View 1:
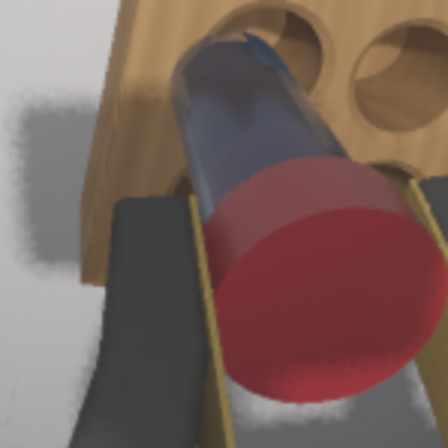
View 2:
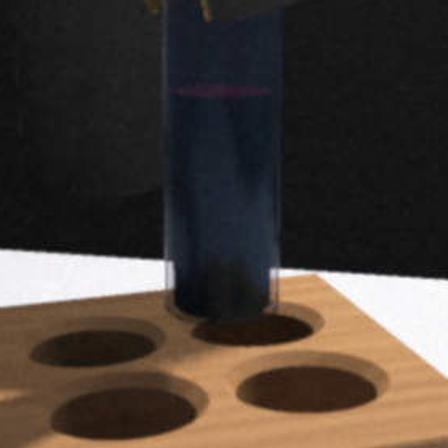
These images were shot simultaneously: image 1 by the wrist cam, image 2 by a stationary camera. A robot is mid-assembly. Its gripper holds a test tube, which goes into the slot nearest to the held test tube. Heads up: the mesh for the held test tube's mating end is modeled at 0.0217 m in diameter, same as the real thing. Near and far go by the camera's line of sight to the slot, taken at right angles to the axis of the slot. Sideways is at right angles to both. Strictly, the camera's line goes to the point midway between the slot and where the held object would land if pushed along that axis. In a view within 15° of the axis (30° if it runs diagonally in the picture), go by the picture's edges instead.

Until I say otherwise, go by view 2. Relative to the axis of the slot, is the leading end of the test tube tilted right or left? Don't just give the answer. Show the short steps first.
Leading end at (221, 310)
50 mm back along its center line: (221, 47)
If it were straight, that would be at (214, 47)
The difference has a component of 7.7 px right
At about 5.42 px/mm, that's 7.7 / 5.42 = 1.4 mm
Its rear end leans asin(1.4 / 50) = 2° that way, so its leading end points left
So: Left
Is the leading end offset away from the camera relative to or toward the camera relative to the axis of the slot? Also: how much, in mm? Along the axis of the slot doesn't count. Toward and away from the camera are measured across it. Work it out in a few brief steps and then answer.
View 2: leading end at (221, 310), slot at (252, 321)
View 1: leading end at (227, 84), slot at (266, 68)
Let g be the gap along the axis, d the offset away from view 2's camera, and s the offset to the right in view 2
s ≈ -5.6 mm
In view 2 it looks 2.2 mm out along the axis: 0.95 g + 0.32 d = 2.2
In view 1 it looks -1.0 mm out along the axis: 0.4 g - 0.76 d - 0.51 s = -1.0
Solving: g = 0.5 mm, d = 5.3 mm
So: Away, 5.3 mm
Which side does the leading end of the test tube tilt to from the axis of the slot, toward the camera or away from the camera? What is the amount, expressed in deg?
Toward, 1 degree
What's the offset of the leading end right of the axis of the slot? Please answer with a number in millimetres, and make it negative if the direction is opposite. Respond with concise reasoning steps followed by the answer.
Leading end at (221, 310), slot at (252, 321)
Gap along the axis ≈ 0.5 mm
Pushed straight in, it lands at (221, 313)
Its miss has a component of 29.8 px left
Scale that way ≈ 5.32 px/mm
Offset = 29.8 / 5.32 = 5.6 mm
So: -5.6
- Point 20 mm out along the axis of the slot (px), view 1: (290, 109)
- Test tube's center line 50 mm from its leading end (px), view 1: (284, 207)
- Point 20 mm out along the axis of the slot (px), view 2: (249, 216)
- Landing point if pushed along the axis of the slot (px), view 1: (227, 83)
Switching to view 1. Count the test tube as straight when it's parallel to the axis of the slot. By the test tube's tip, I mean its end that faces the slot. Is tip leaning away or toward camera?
away
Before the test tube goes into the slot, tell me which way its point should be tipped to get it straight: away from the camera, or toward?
Toward
